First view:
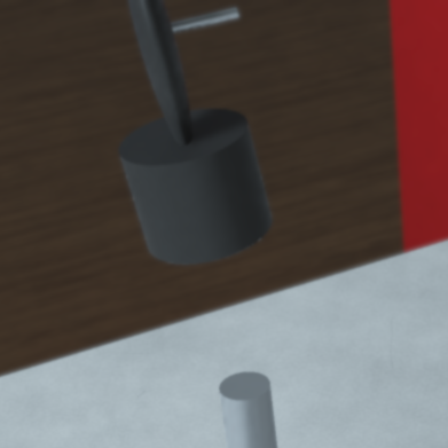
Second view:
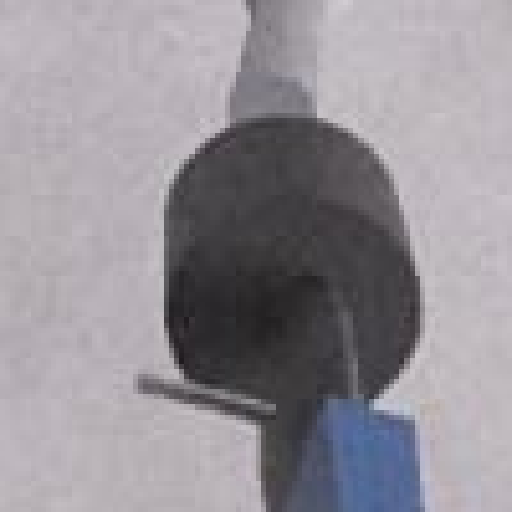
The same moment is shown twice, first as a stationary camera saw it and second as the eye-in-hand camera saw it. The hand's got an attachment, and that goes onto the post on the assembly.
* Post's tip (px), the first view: [244, 385]
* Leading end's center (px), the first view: [210, 233]
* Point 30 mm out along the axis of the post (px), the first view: [224, 221]
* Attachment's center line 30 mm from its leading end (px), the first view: [158, 47]
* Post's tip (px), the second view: [271, 117]
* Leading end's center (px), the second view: [282, 223]
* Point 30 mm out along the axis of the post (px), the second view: [251, 228]
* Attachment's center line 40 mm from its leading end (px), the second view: [315, 484]
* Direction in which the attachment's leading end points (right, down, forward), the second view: [-0.07, -0.32, 0.94]
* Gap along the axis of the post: 28.7 mm
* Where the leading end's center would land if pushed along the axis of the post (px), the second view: [297, 117]
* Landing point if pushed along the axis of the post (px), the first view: [231, 390]
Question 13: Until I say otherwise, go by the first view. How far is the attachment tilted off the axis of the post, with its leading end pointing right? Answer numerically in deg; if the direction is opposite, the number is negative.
7
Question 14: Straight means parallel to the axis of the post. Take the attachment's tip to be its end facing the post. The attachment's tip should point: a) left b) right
a
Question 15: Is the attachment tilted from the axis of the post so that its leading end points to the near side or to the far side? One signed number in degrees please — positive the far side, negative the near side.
-2
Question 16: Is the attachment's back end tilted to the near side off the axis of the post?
No
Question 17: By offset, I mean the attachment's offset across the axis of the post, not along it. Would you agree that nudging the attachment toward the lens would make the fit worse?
Yes
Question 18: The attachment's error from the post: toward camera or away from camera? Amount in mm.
Toward camera, 0.9 mm.
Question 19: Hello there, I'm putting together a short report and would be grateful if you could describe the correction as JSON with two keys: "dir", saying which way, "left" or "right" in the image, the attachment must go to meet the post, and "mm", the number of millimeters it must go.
{"dir": "right", "mm": 2.2}
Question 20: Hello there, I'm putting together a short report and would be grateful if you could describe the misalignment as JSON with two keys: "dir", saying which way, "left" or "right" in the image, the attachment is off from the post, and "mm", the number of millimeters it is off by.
{"dir": "left", "mm": 2.2}
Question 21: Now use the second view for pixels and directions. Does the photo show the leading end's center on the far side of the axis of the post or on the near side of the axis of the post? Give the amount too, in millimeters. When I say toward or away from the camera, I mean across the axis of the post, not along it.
Near side, 0.4 mm
